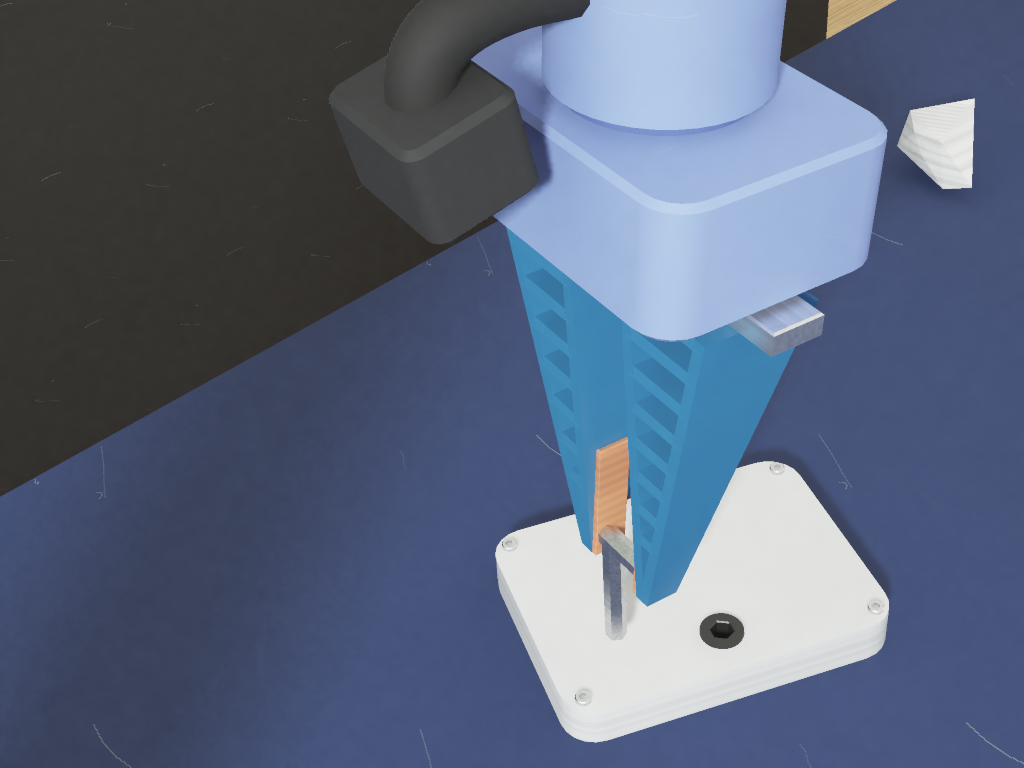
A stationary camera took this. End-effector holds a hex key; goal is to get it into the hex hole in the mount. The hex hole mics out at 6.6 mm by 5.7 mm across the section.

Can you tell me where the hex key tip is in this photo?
[616, 633]
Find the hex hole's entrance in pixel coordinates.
[721, 629]
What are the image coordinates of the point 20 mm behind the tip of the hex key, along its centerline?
[614, 583]
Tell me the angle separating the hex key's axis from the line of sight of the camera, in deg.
42
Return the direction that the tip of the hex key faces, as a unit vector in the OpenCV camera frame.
[0.06, 0.77, 0.63]
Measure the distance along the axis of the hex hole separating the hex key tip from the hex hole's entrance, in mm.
8.4
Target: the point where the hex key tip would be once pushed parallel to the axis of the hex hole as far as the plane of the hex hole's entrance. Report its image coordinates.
[616, 654]
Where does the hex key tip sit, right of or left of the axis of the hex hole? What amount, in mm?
29.1 mm left
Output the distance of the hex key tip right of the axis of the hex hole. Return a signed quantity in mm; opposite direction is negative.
-29.1
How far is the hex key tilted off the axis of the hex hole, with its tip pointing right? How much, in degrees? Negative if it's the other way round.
0
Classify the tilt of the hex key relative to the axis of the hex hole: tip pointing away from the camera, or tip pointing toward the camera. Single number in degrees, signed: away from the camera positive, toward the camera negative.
0
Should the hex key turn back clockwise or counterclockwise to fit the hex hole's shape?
clockwise
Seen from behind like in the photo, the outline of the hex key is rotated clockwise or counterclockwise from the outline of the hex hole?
counterclockwise
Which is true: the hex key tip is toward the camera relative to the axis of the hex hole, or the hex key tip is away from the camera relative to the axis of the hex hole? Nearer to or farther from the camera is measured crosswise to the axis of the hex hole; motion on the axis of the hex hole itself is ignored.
toward
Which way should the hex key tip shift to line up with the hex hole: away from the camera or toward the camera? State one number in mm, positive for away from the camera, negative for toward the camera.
+9.6
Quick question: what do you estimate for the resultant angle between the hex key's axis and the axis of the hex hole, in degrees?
0
